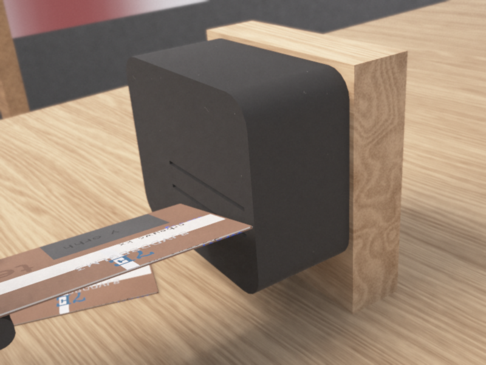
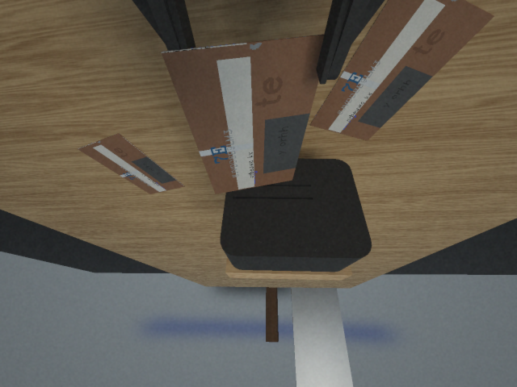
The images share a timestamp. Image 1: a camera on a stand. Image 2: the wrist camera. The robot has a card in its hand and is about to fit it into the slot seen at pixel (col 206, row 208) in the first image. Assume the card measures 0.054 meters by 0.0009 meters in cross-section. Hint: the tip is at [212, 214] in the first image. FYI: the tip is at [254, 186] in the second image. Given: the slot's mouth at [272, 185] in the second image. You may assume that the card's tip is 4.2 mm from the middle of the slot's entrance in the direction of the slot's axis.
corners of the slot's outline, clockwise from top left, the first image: [173, 184], [245, 233], [245, 238], [173, 187]
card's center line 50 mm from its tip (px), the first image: [76, 259]
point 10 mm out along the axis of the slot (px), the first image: [183, 217]
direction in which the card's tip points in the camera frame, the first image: [0.84, -0.26, 0.47]
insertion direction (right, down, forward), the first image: [0.83, -0.29, 0.47]
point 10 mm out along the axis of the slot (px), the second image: [273, 177]
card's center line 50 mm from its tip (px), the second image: [252, 130]
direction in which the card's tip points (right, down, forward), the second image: [0.00, 0.50, 0.87]
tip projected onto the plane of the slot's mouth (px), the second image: [254, 190]
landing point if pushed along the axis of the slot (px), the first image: [222, 210]
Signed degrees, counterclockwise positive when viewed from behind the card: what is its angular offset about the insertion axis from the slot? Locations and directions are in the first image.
+13
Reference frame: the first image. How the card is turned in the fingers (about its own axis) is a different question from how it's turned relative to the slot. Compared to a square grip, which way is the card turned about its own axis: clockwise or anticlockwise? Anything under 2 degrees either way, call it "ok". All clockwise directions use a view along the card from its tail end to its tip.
anticlockwise
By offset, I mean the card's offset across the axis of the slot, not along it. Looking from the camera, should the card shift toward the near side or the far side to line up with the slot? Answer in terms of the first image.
Far side
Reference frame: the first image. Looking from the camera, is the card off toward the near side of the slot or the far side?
Near side
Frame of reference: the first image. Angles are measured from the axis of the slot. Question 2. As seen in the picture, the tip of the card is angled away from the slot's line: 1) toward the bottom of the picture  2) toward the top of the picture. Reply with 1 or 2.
1
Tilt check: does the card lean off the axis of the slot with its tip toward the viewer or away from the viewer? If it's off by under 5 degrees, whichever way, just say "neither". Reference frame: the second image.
neither
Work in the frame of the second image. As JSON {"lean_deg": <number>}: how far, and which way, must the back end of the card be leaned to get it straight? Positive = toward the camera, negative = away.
{"lean_deg": -2}
